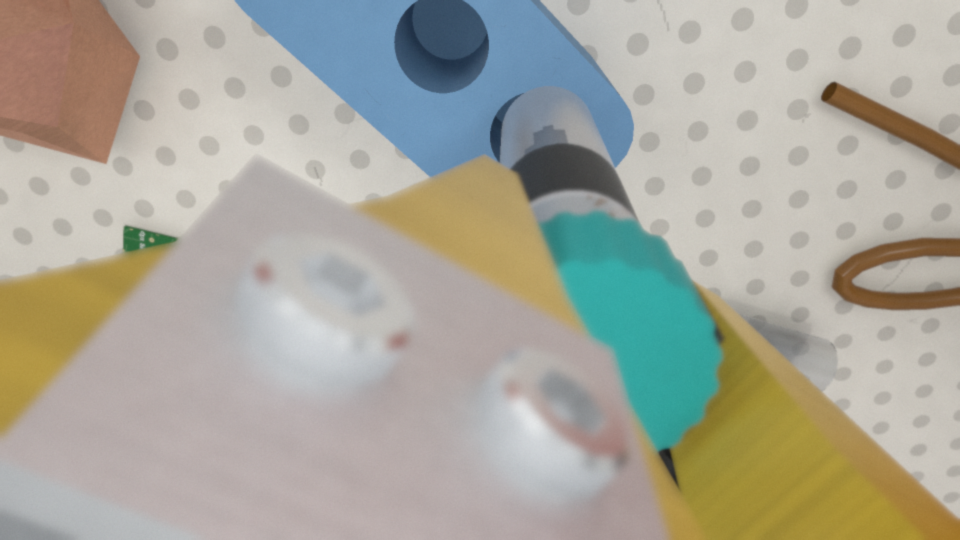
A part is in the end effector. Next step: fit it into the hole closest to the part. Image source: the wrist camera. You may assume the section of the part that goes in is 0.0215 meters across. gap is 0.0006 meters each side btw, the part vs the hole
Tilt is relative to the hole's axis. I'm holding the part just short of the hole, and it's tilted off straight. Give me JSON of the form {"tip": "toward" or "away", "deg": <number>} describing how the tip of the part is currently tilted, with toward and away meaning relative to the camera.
{"tip": "away", "deg": 2}

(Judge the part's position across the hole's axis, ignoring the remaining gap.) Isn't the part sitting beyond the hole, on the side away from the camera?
No

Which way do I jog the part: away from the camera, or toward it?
away

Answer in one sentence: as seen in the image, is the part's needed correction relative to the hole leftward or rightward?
Its needed correction is leftward.
